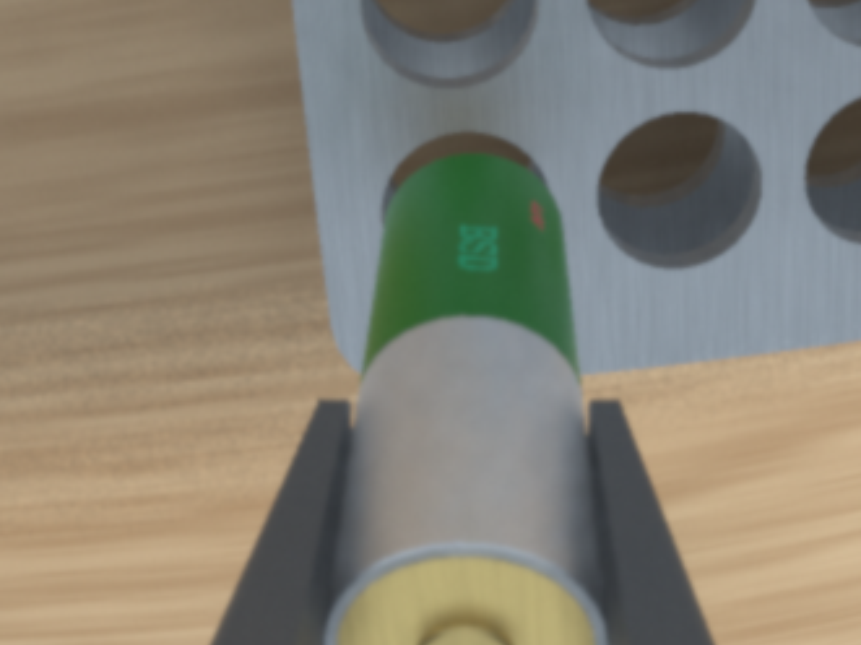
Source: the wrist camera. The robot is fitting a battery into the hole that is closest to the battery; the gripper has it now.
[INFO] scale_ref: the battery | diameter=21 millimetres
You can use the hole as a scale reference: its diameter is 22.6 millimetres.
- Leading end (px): (473, 234)
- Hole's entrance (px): (467, 212)
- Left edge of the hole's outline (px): (382, 223)
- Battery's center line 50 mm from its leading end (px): (468, 493)
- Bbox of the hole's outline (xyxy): [381, 131, 552, 290]
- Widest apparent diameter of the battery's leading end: 179 px
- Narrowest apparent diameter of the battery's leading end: 159 px
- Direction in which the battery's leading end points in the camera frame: [0.00, -0.29, 0.96]
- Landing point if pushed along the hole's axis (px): (465, 174)
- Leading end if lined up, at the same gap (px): (475, 275)
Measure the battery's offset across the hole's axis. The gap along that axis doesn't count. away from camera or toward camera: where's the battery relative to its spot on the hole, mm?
toward camera, 5 mm
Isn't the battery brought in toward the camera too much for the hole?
Yes
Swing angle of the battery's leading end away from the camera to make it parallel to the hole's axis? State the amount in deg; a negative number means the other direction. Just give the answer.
3
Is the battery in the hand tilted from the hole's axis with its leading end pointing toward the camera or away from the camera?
Toward
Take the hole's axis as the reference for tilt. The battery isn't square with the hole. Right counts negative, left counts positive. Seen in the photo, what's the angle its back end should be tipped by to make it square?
-4°
